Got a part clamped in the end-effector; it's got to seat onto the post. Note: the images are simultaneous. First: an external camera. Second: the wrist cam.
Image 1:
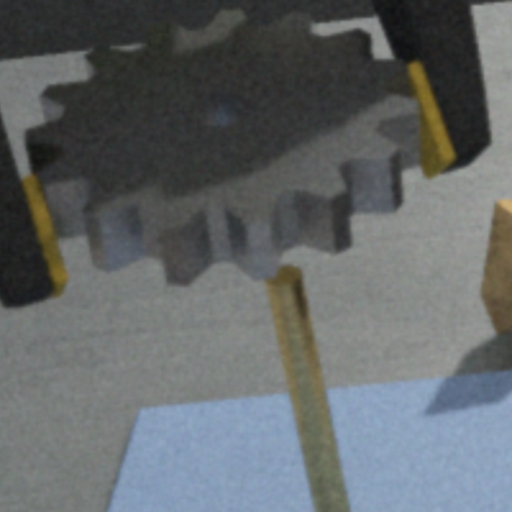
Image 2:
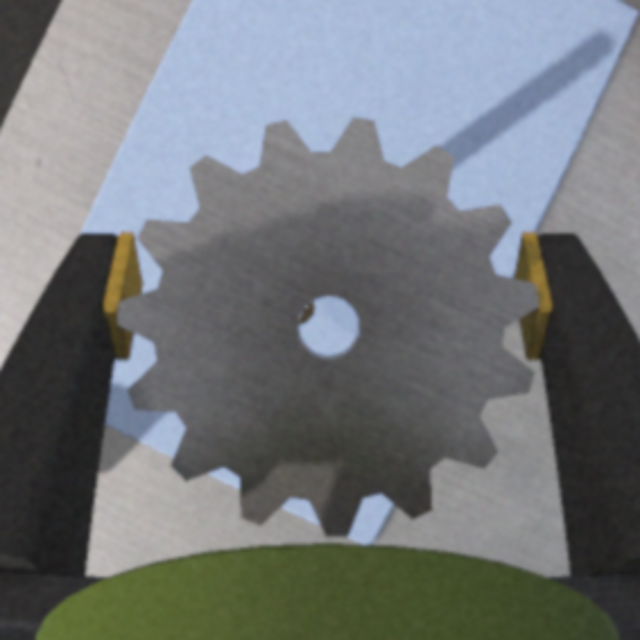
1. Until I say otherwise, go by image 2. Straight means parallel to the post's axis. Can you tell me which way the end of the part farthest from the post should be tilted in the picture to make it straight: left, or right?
Right
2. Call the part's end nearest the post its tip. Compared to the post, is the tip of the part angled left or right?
Right.
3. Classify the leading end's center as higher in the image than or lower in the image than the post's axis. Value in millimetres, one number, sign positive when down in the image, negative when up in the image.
-1
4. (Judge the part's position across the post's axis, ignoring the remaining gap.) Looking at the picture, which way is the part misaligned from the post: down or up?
Up
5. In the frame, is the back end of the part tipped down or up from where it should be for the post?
up
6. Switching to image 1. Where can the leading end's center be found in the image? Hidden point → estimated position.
(230, 163)
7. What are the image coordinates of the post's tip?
(283, 275)
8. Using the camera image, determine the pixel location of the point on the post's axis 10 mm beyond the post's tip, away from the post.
(269, 212)
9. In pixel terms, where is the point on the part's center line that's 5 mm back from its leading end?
(225, 132)
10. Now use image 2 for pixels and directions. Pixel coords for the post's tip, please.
(296, 307)
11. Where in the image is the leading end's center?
(328, 325)
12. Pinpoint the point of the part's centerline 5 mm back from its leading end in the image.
(328, 326)
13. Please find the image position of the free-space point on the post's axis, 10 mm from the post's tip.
(296, 318)
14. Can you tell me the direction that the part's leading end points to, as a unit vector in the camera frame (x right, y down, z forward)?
[0.00, 0.06, 1.00]
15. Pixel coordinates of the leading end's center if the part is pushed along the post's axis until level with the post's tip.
(324, 302)
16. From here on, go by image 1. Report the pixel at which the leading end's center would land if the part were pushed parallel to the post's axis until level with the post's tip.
(257, 287)
